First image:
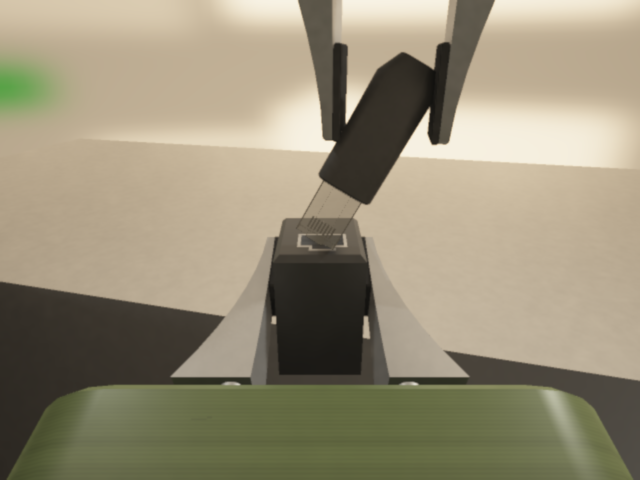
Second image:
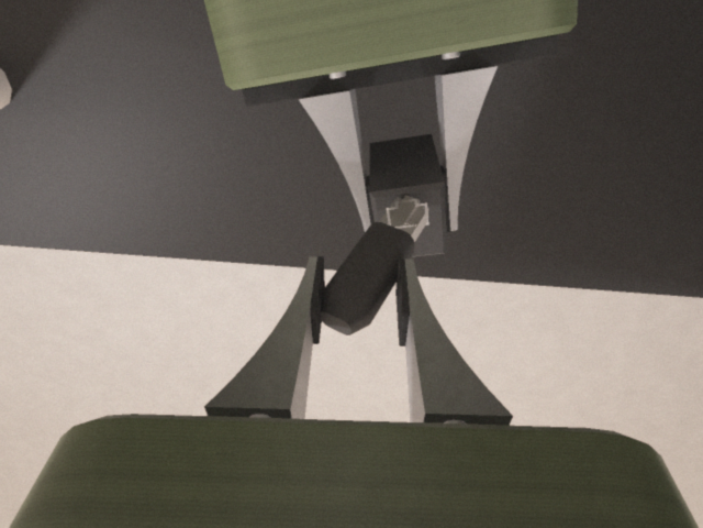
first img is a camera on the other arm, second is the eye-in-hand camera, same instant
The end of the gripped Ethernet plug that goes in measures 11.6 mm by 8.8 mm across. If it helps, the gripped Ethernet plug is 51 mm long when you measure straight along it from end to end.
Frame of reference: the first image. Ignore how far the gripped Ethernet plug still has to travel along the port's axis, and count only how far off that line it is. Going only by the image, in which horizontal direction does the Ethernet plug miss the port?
Leftward

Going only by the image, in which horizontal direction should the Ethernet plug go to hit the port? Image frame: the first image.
Rightward

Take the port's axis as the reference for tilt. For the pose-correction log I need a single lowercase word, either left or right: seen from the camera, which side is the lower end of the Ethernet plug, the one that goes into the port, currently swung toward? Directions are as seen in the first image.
left

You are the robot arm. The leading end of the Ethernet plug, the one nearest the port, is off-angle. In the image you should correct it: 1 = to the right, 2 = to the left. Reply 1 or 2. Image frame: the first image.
1

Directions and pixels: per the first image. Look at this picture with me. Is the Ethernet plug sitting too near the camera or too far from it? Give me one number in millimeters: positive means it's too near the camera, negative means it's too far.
+5 mm

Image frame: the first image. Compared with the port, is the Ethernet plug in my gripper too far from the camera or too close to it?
It's too close to the camera.

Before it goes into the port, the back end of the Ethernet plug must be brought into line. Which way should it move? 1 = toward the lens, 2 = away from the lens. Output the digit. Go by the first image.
1
